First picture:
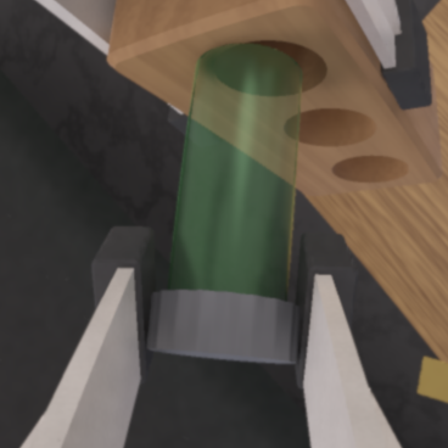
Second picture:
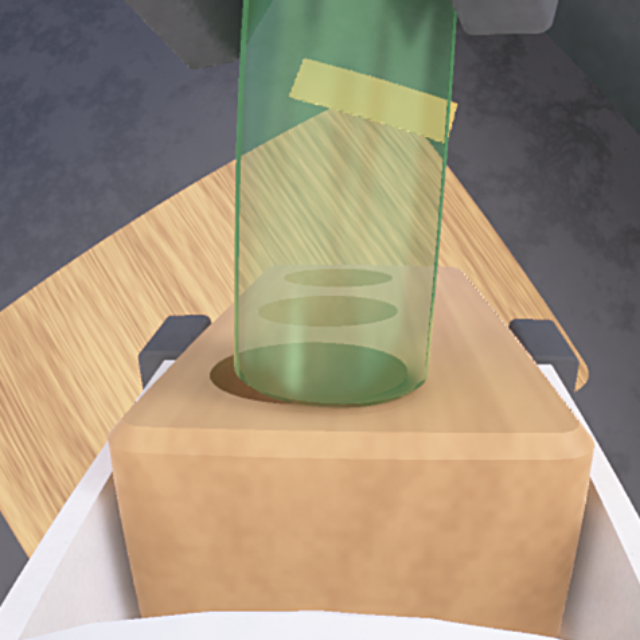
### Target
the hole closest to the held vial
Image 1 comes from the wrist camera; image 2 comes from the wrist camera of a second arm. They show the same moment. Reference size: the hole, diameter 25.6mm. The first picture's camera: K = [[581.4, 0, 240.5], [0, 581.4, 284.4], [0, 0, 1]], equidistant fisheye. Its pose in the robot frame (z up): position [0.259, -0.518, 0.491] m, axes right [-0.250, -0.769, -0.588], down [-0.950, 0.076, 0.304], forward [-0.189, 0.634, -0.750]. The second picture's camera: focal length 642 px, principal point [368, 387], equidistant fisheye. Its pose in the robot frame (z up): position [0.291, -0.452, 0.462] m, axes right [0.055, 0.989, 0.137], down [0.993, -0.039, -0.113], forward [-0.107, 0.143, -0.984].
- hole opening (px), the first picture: [270, 70]
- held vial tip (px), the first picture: [249, 68]
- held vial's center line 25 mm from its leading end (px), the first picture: [238, 172]
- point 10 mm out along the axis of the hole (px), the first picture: [269, 109]
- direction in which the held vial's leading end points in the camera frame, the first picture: [0.09, -0.98, 0.16]
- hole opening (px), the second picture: [308, 368]
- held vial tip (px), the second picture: [331, 373]
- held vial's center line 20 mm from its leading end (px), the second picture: [338, 209]
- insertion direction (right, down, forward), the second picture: [-0.01, 0.94, 0.33]
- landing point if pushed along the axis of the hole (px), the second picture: [331, 378]
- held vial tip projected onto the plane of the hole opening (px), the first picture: [249, 66]

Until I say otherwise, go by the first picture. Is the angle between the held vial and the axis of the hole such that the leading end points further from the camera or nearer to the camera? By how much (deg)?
further, 0.2 degrees

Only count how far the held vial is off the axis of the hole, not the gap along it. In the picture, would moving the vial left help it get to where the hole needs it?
No

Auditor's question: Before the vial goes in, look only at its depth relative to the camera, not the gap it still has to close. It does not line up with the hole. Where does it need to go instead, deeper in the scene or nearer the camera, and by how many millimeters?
Deeper in the scene, 2 mm

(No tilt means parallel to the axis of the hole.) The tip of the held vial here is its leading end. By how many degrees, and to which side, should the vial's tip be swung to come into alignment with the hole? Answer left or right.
3.3 degrees, left

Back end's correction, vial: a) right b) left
a

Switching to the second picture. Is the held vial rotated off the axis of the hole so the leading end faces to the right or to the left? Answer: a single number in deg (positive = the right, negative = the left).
-2.6

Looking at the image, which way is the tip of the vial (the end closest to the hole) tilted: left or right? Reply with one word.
left
